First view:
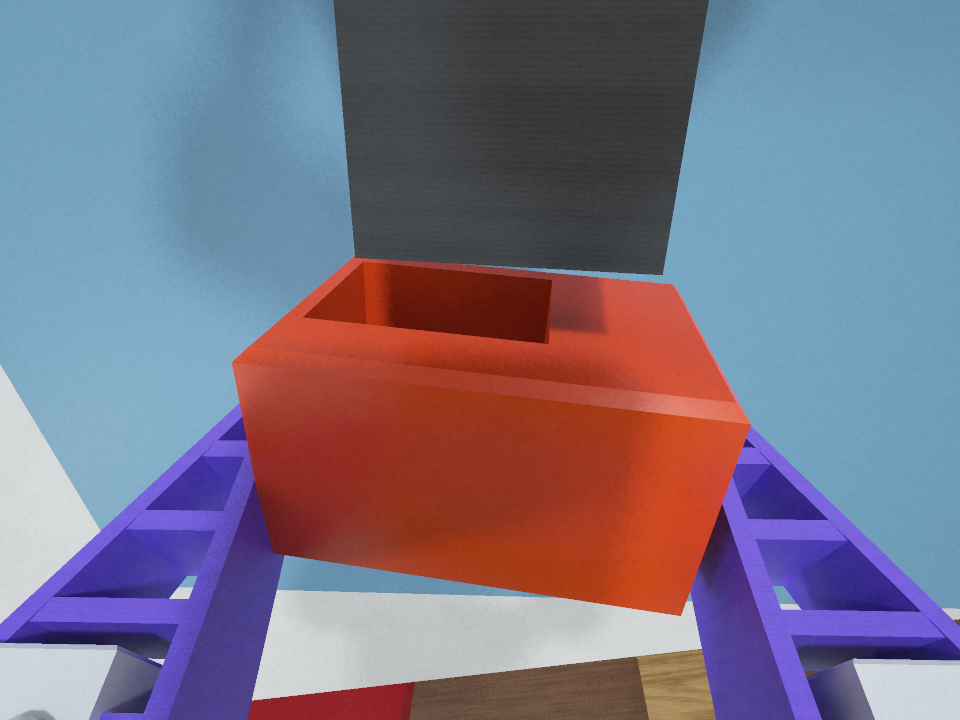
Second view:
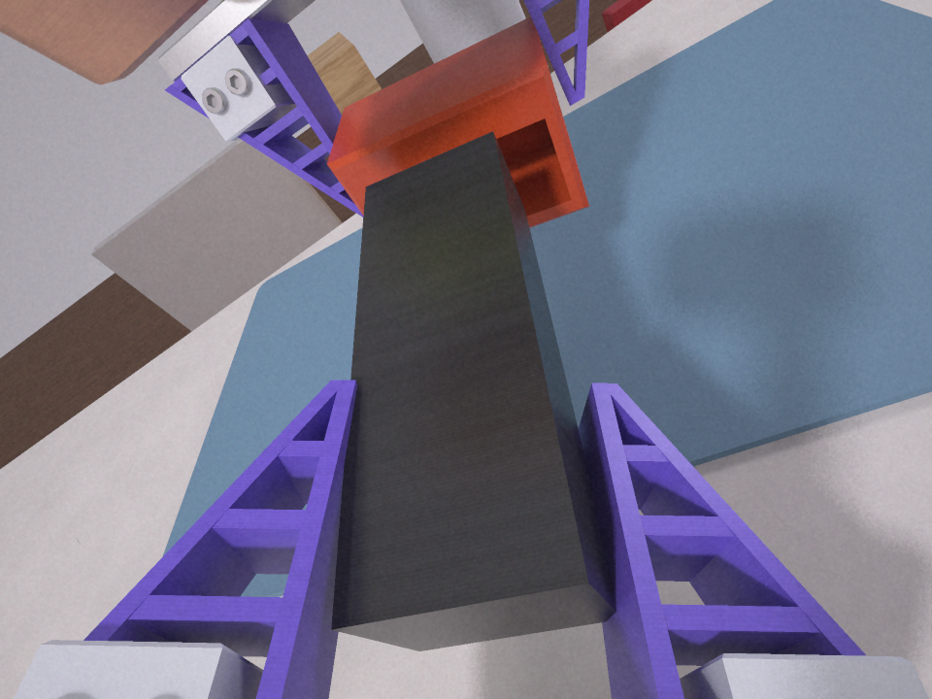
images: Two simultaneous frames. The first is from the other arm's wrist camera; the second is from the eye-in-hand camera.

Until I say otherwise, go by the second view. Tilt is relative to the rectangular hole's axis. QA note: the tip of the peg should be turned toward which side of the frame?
Right
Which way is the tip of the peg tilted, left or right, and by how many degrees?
Left, 4 degrees
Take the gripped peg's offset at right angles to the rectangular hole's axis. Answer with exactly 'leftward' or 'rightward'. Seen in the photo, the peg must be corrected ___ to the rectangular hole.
rightward
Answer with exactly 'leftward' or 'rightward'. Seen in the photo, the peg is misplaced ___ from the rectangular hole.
leftward
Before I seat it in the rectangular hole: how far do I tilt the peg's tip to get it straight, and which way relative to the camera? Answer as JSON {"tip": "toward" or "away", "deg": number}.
{"tip": "away", "deg": 2}
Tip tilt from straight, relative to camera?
2° toward the camera.
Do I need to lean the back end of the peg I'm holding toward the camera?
Yes.
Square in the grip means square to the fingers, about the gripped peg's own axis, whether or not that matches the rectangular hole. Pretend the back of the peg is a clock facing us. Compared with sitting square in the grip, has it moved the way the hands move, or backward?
It has moved backward, 23°.
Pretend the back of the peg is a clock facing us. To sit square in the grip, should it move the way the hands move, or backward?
It should move the way the hands move, 23°.
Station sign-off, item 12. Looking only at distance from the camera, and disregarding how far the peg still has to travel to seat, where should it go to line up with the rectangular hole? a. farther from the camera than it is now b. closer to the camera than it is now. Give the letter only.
a
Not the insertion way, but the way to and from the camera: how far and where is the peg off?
4 mm too close to the camera
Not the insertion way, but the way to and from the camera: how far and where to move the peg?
4 mm farther from the camera
